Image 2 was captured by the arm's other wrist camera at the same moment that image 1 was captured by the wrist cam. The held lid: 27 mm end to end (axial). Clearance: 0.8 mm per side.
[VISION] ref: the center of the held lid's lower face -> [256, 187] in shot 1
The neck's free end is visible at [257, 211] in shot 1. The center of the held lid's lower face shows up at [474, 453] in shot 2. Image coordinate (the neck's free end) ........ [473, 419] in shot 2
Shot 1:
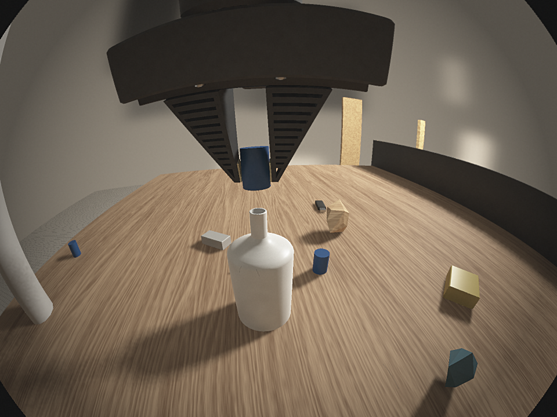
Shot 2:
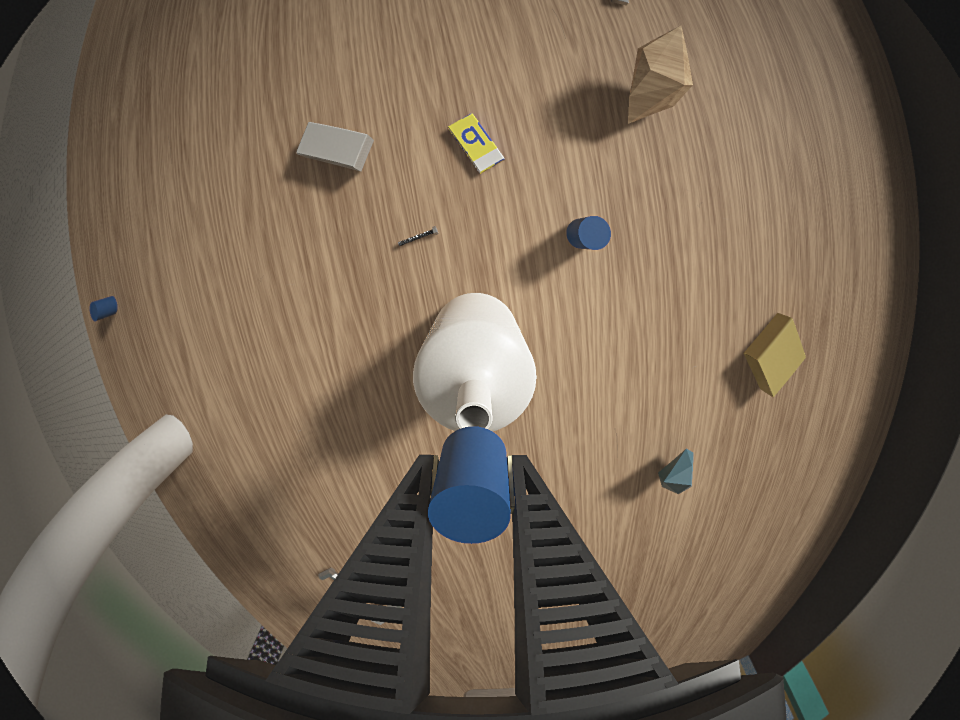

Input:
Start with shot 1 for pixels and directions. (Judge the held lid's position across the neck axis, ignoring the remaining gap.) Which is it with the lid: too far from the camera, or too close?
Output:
Too close to the camera, 2 mm.
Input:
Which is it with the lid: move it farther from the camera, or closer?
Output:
Move it farther from the camera, 2 mm.
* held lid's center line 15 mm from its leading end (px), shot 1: [255, 164]
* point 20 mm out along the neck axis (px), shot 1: [256, 183]
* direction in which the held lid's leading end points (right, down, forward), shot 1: [0.04, 0.93, 0.36]
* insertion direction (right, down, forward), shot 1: [0.01, 0.92, 0.39]
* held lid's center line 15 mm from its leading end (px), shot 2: [471, 485]
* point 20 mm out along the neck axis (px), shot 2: [473, 453]
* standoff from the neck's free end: 18 mm
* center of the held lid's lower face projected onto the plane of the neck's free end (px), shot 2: [474, 423]
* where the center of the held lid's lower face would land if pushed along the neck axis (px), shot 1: [258, 211]
